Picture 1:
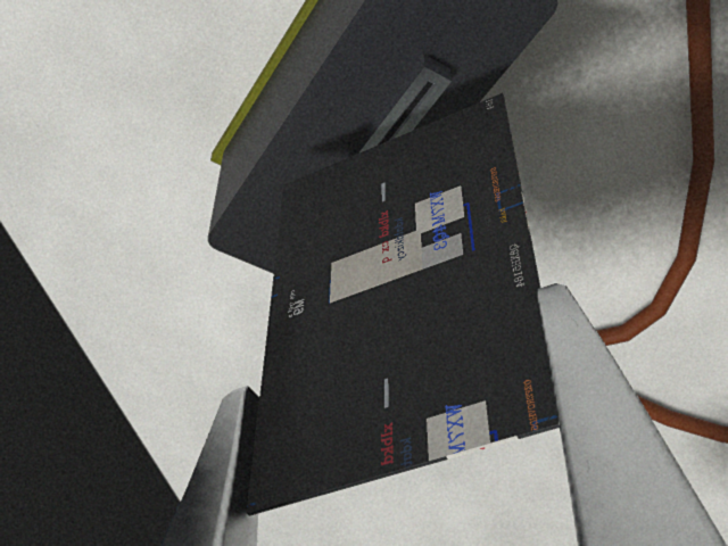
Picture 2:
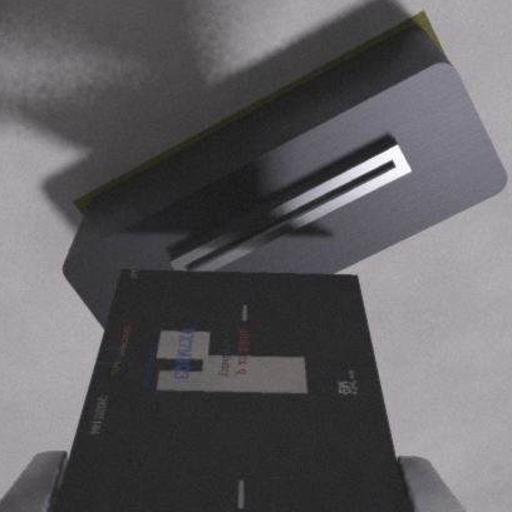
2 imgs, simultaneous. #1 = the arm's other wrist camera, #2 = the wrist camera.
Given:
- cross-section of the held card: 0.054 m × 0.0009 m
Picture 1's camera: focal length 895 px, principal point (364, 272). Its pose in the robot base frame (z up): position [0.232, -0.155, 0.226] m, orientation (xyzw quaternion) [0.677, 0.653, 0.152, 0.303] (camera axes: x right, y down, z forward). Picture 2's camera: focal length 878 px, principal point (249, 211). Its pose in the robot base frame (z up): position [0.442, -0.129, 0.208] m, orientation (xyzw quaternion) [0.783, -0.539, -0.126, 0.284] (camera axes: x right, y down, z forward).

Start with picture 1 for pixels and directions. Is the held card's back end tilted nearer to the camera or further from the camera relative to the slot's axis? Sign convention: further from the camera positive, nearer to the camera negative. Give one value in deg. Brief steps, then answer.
Tip at (389, 141)
50 mm back along its center line: (392, 303)
If it were straight, that would be at (393, 307)
The difference has a component of 3.8 px nearer to the camera
At about 3.74 px/mm, that's 3.8 / 3.74 = 1.0 mm
Its back end leans asin(1.0 / 50) = 1° that way, so its tip points further from the camera
=> -1
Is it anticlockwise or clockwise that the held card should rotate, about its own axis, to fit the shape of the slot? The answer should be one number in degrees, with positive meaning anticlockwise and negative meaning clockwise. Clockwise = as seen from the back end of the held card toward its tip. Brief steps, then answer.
Across its tip, its midline runs from (289, 183) to (497, 96)
Matched to the slot, that would run from (331, 216) to (456, 54)
So it's rolled about 31° clockwise
=> 31
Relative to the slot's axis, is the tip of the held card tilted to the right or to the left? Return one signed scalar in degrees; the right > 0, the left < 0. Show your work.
Tip at (389, 141)
50 mm back along its center line: (392, 303)
If it were straight, that would be at (393, 307)
The difference has a component of 0.9 px to the left
At about 5.5 px/mm, that's 0.9 / 5.5 = 0.2 mm
Its back end leans asin(0.2 / 50) = 0° that way
=> 0
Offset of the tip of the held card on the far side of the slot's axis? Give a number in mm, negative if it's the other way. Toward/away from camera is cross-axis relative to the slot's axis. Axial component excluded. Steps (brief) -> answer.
Picture 1: tip at (389, 141), slot at (366, 166)
Picture 2: tip at (239, 273), slot at (287, 217)
Let g be the gap along the axis, d the offset away from picture 1's camera, and s the offset to the right in picture 1
s ≈ 5.3 mm
In picture 1 it looks -5.4 mm out along the axis: 0.62 g + 0.78 d - 0.02 s = -5.4
In picture 2 it looks 11.6 mm out along the axis: 0.42 g - 0.75 d - 0.5 s = 11.6
Solving: g = 9.0 mm, d = -14.0 mm
=> -14.0
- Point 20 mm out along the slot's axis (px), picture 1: (366, 222)
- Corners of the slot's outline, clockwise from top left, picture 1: (425, 85), (430, 88), (315, 236), (310, 233)
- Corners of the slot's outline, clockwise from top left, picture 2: (189, 264), (387, 163), (390, 168), (192, 268)
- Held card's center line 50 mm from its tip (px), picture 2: (235, 413)
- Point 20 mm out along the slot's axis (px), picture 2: (291, 257)
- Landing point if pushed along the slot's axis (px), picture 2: (239, 255)
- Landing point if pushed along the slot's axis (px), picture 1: (388, 118)
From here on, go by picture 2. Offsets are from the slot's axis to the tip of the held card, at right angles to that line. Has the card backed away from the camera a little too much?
Yes
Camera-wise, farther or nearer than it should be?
Farther
